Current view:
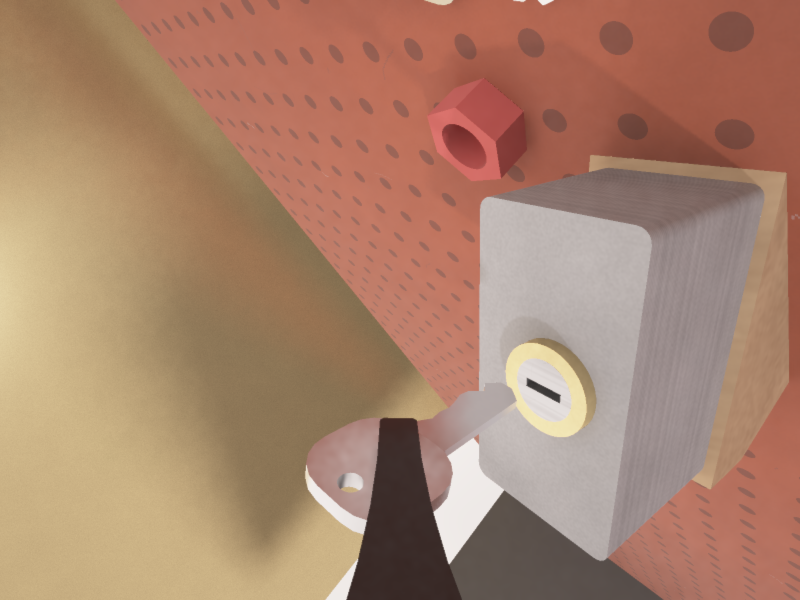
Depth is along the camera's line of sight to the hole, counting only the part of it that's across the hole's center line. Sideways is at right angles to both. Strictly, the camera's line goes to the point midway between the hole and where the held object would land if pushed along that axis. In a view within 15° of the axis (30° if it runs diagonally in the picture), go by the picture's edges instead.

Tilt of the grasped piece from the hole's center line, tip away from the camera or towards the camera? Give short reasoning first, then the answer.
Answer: If it were straight, the grasped piece would be seen about 51° from end-on
It's seen about 40° from end-on
Its rear end leans 51 - 40 = 11° towards the camera, so its tip points away from the camera
Final answer: away
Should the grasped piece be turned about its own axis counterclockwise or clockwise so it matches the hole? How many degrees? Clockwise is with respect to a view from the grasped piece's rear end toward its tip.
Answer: counterclockwise, 7°
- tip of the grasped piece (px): (505, 389)
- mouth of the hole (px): (543, 390)
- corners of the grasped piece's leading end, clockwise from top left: (501, 382), (511, 388), (510, 395), (499, 389)
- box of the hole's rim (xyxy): [526, 377, 560, 403]
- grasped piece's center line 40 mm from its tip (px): (365, 479)
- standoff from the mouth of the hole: 10.6 mm
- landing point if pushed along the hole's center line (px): (538, 371)
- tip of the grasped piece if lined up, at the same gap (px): (510, 408)
